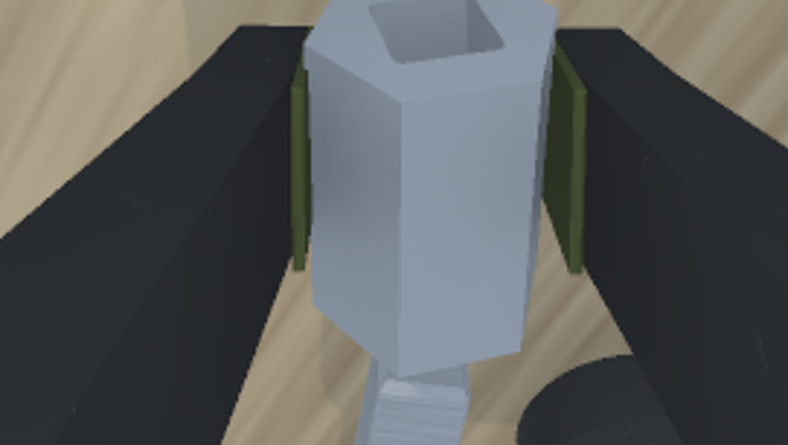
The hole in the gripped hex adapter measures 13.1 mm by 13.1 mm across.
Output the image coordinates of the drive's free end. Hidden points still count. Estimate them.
(424, 352)
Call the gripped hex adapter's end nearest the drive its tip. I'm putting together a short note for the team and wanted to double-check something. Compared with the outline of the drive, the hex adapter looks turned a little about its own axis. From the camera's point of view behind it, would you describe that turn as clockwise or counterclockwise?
Counterclockwise
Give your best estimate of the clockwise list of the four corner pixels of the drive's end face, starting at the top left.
(386, 318), (459, 326), (464, 389), (386, 380)
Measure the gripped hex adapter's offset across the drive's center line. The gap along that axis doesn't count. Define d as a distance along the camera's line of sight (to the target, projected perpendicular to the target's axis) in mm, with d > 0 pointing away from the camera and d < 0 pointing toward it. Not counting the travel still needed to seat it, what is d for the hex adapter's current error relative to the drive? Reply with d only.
-1.7
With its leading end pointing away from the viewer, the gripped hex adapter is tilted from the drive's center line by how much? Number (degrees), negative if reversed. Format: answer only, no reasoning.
2
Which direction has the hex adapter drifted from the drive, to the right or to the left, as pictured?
It has drifted to the left.
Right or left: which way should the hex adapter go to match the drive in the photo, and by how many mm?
Right, 1.6 mm
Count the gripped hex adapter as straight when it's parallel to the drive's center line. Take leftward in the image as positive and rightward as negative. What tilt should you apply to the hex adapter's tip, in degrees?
8°
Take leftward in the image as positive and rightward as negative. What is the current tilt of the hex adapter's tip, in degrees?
-8°
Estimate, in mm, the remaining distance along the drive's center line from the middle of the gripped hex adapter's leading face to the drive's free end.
13.8 mm
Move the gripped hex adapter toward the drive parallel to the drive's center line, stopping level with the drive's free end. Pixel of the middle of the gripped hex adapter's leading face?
(411, 359)
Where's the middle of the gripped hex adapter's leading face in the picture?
(427, 283)
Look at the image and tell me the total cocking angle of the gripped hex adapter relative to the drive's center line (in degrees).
8 degrees
